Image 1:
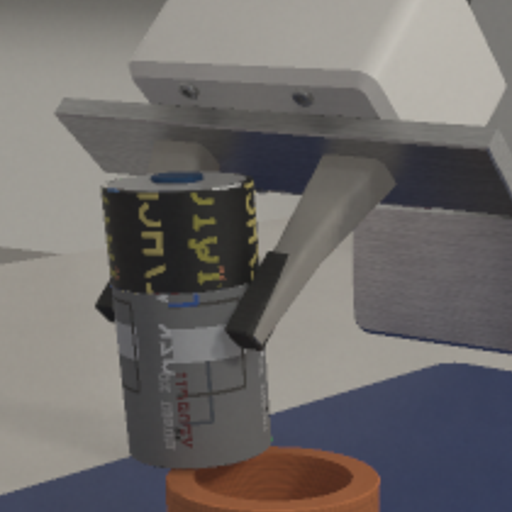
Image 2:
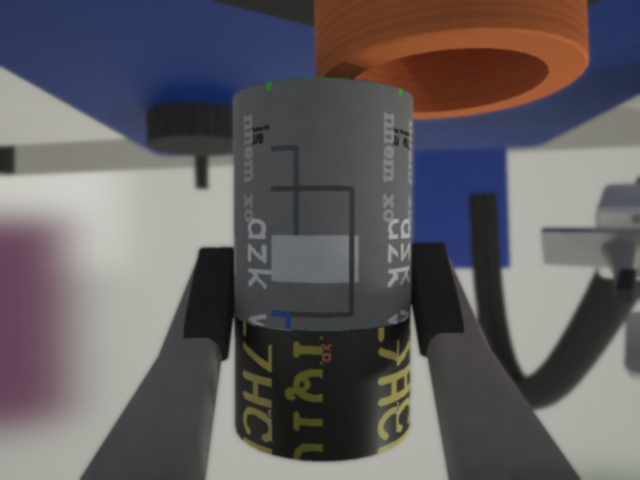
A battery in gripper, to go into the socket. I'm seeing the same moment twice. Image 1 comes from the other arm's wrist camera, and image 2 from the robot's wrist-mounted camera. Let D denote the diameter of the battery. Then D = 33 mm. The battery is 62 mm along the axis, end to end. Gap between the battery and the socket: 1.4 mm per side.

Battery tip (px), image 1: x=201, y=446
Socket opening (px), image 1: x=273, y=475
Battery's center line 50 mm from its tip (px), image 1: x=182, y=231
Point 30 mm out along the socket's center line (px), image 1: x=273, y=344
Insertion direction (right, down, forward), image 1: [-0.03, 0.95, 0.32]
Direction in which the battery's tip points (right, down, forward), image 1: [0.03, 0.93, 0.37]
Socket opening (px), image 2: x=444, y=86
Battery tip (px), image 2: x=322, y=100
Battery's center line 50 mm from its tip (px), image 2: x=322, y=366
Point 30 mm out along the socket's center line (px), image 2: x=448, y=246
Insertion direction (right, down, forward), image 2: [-0.02, -1.00, 0.03]
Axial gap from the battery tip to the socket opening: 2.3 mm
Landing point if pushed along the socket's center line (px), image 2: x=322, y=87
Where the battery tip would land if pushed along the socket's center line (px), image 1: x=201, y=456
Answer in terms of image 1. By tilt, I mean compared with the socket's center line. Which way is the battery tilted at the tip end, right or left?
Right
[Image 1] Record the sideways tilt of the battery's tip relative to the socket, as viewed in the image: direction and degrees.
Right, 4°
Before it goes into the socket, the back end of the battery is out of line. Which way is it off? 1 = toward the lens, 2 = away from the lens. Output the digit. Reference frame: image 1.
1
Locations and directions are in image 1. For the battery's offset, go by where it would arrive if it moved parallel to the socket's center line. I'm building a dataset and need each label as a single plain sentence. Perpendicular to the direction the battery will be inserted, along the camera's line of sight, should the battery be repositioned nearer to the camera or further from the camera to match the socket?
It should be repositioned nearer to the camera.
